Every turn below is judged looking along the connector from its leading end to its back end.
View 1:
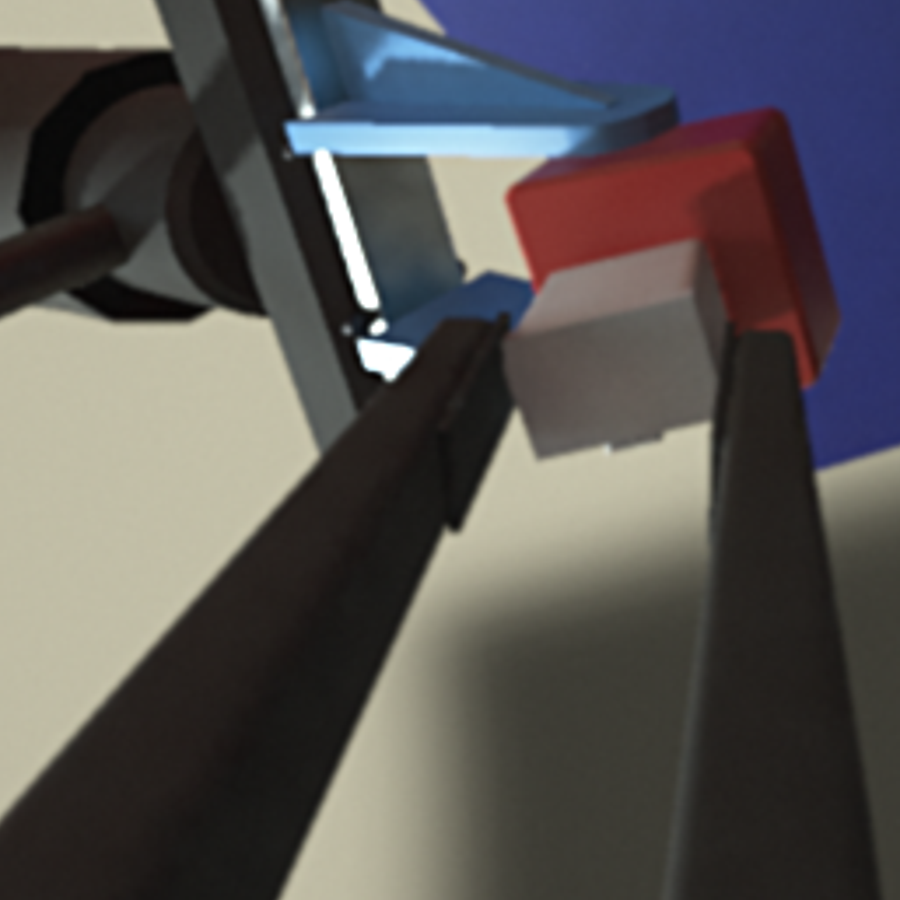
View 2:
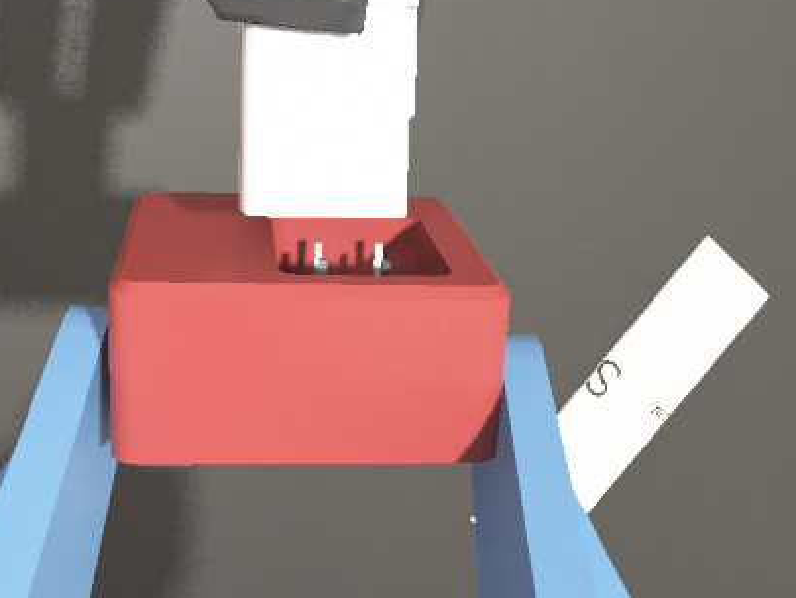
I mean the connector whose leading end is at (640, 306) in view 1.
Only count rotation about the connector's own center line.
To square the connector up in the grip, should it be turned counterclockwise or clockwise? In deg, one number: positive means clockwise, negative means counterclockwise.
-17

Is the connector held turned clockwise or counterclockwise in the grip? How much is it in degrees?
17 degrees clockwise
